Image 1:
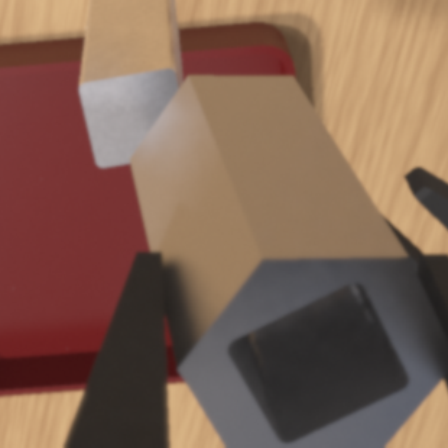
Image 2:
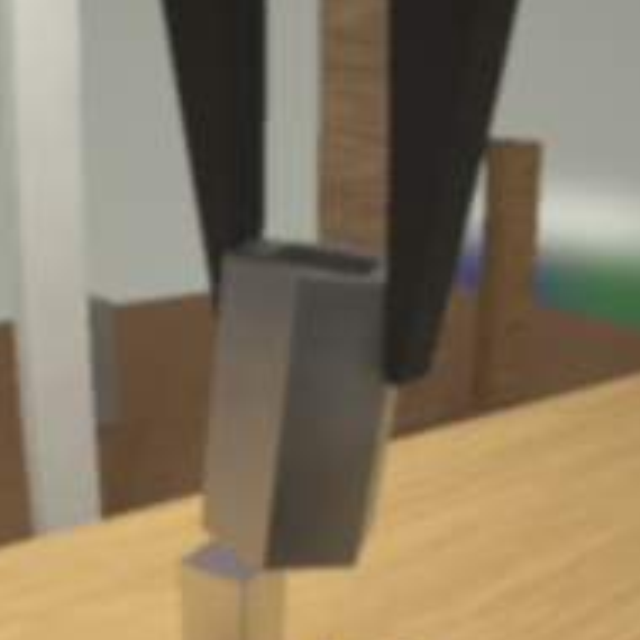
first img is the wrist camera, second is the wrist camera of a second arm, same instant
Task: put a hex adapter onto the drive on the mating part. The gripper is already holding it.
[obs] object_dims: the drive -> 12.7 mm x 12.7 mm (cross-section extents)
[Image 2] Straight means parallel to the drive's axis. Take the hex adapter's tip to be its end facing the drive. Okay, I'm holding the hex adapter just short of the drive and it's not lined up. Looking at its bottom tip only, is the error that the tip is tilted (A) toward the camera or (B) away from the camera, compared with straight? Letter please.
B

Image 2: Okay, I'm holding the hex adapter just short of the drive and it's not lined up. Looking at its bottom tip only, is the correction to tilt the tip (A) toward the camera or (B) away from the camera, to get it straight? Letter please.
A

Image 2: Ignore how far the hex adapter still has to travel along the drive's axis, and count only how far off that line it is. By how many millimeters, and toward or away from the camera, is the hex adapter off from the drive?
9 mm toward the camera.

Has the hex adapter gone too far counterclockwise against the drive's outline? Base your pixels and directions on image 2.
Yes

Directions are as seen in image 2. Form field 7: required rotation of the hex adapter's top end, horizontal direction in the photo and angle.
Left, 6°

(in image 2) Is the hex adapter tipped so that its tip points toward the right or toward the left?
Its tip points toward the left.

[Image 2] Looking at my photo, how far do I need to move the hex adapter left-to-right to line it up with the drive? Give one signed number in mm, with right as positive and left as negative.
-8 mm
